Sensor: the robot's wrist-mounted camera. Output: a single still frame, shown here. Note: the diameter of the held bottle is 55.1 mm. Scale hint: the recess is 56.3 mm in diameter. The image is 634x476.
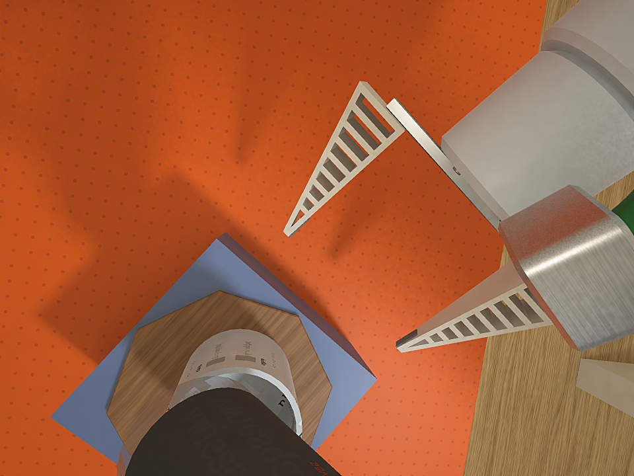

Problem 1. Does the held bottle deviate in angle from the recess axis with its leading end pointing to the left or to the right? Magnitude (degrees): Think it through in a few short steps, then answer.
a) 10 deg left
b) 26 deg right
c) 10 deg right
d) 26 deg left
Leading end at x=194, y=444
10 mm back along its center line: x=203, y=458
If it were straight, that would be at x=190, y=461
The difference has a component of 12.4 px to the right
At about 2.79 px/mm, that's 12.4 / 2.79 = 4.4 mm
Its tail end leans asin(4.4 / 10) = 26° that way, so its leading end points to the left
Final answer: d
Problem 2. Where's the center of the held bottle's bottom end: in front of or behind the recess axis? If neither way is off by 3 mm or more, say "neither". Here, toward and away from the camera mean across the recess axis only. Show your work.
Leading end at x=194, y=444, recess at x=233, y=435
Gap along the axis ≈ 15.4 mm
Pushed straight in, it lands at x=200, y=422
Its miss has a component of 10.6 px toward the viewer
Scale that way ≈ 2.24 px/mm
Offset = 10.6 / 2.24 = 4.7 mm
Final answer: In front
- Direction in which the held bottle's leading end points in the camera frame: [-0.59, -0.07, 0.80]
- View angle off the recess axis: 32 deg
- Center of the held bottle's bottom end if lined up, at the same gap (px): x=230, y=458
